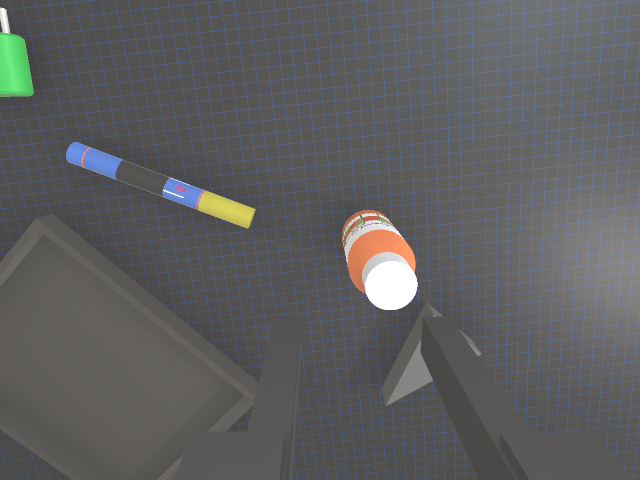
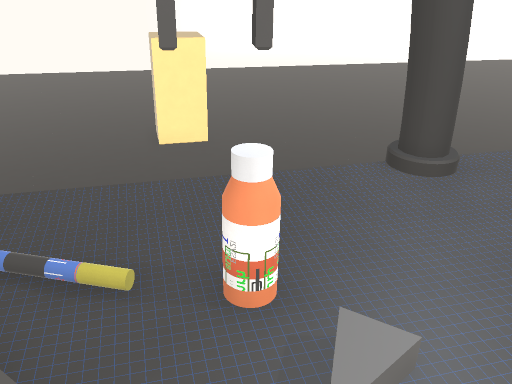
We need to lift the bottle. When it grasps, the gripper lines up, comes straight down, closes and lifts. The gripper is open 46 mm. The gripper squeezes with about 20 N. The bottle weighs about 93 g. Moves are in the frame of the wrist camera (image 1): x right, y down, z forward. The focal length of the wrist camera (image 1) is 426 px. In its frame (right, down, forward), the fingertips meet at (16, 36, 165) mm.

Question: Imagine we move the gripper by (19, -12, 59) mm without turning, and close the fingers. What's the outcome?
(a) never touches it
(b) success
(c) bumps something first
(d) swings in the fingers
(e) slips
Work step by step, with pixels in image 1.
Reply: Open fingertips: (343, 285) and (430, 285)
Their height above the table: 119 mm
Way in: clear.
Between the pads: nothing. They close 4 mm short of it.
Answer: a
